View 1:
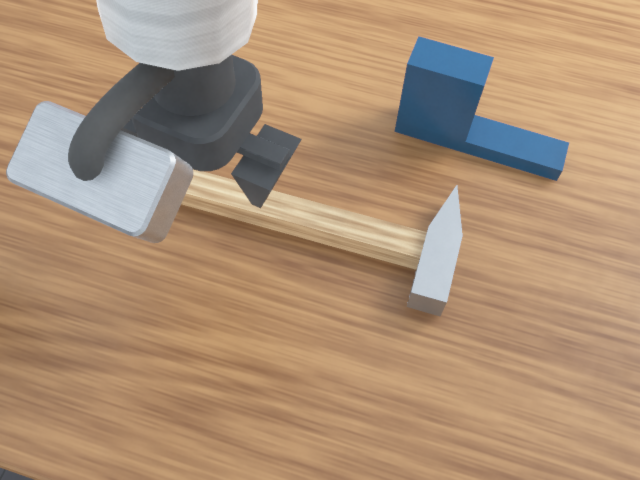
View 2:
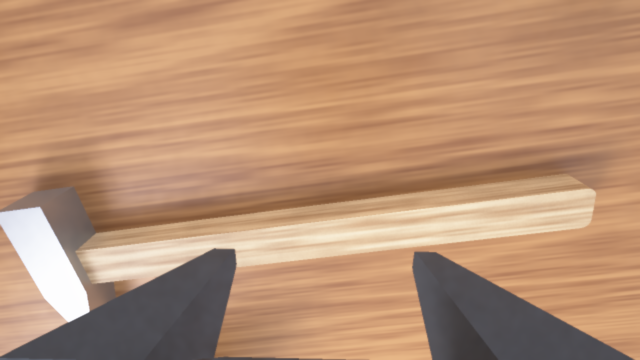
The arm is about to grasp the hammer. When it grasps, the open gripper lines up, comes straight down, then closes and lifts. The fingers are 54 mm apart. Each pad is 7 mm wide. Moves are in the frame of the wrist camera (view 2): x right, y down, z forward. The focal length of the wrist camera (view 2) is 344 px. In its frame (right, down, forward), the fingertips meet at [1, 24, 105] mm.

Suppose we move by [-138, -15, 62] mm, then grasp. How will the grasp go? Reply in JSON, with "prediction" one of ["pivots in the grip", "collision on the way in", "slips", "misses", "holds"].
{"prediction": "holds"}
